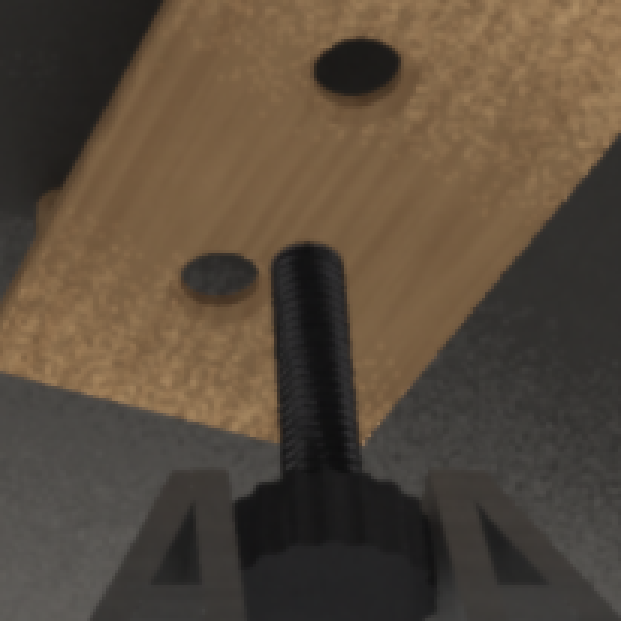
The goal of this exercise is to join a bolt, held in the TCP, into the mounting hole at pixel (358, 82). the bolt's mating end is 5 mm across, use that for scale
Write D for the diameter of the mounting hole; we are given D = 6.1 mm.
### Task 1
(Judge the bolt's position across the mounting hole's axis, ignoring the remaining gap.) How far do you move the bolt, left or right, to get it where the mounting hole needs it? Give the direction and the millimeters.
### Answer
5.1 mm right
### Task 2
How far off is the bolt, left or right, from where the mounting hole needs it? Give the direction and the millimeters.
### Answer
5.1 mm left
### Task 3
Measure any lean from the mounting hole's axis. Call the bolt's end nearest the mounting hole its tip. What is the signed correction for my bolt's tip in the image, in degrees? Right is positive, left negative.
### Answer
-2°
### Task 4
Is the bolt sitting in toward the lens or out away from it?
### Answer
out
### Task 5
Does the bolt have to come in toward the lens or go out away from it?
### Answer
in
